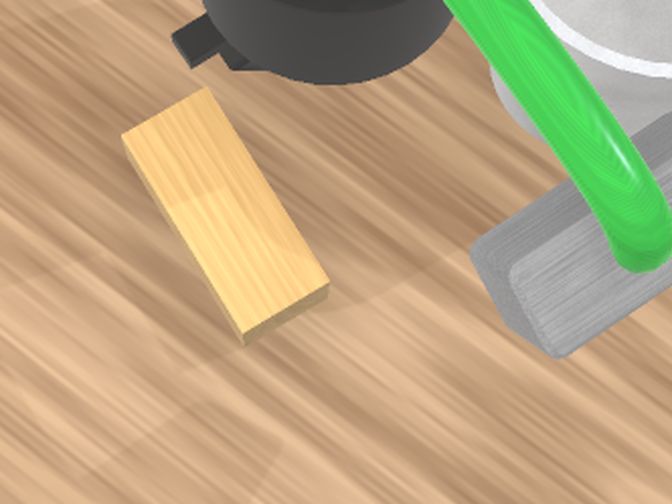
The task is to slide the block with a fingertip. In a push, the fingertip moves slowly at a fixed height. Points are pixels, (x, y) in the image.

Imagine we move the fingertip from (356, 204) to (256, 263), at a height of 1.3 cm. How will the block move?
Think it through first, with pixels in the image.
In the image, it goes mostly left.
The center of mass is at (225, 217).
The push's line passes below the center of mass.
Pushing left, below the center of mass, turns it clockwise.
Answer: It slides, and turns clockwise by about 35° (seen from above).
